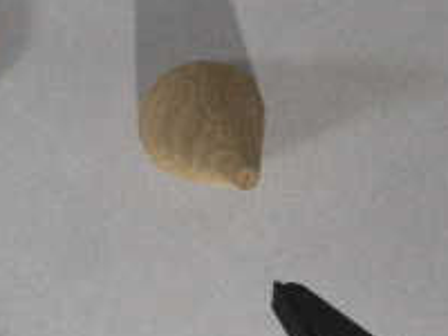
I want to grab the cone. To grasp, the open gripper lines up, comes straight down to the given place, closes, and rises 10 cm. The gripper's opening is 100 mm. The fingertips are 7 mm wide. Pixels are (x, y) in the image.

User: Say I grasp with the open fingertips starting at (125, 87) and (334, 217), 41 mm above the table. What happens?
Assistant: It's held firmly, and lifts cleanly.
